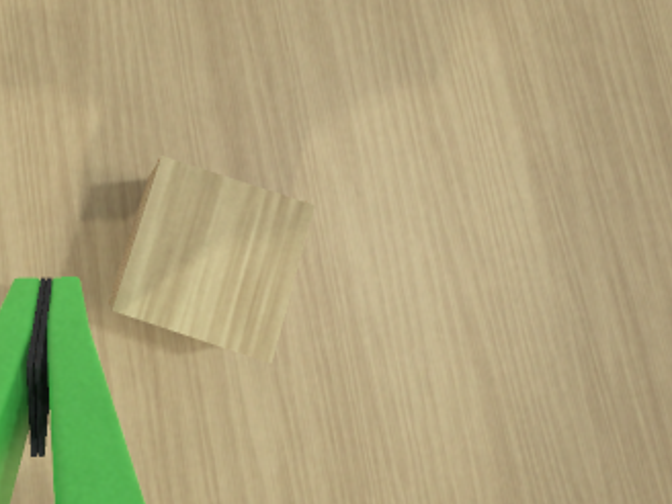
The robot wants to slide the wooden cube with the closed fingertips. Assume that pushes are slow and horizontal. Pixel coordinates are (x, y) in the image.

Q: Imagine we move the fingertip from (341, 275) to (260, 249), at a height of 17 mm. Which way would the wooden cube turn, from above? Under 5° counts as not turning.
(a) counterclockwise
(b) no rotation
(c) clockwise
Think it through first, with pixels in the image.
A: In the image, it goes mostly left.
The center of mass is at (201, 258).
The push's line passes above the center of mass.
Pushing left, above the center of mass, turns it counterclockwise.
Answer: a
